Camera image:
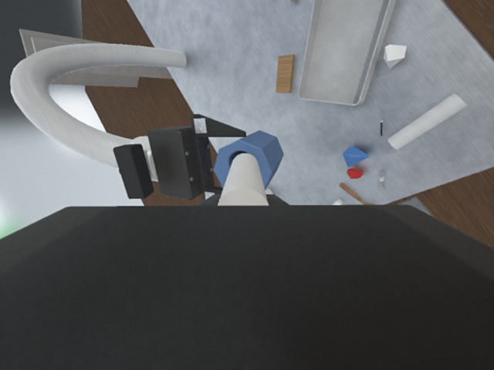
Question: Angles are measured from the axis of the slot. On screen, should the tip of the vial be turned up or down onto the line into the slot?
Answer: up

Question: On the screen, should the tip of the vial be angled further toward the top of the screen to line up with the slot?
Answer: Yes

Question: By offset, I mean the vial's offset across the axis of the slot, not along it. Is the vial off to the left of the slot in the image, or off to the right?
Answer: It's off to the right.

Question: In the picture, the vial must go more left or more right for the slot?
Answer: More left

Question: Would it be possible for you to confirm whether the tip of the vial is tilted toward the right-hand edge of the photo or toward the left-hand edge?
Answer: It is tilted toward the left-hand edge.

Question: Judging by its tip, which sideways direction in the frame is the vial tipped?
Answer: Left

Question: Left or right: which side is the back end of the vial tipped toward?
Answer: Right
